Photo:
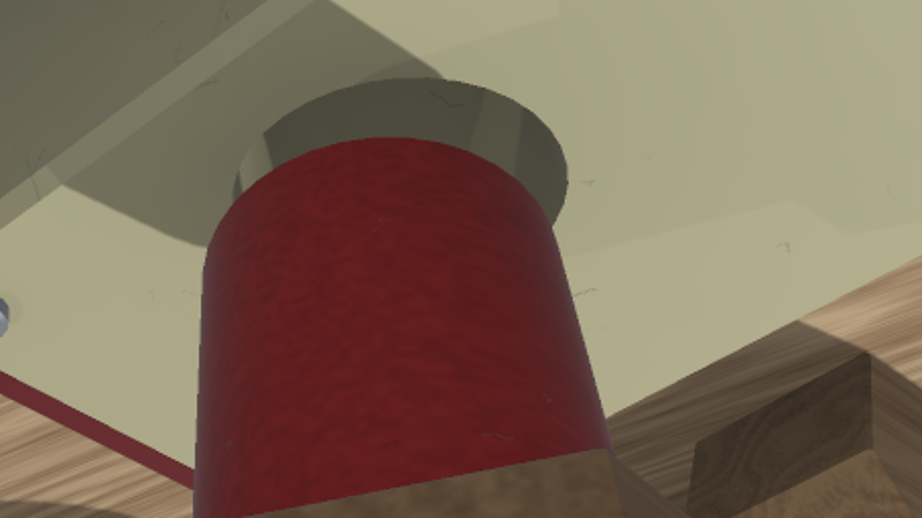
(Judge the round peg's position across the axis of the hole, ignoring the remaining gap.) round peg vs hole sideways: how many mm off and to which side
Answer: 2 mm, left

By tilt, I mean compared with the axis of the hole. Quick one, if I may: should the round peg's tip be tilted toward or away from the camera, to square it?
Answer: Toward

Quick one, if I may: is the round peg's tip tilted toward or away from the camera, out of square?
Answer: Away

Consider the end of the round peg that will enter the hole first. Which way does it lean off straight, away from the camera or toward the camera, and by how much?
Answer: Away from the camera, 11.4°

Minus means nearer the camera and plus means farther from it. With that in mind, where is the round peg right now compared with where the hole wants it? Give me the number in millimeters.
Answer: -1 mm
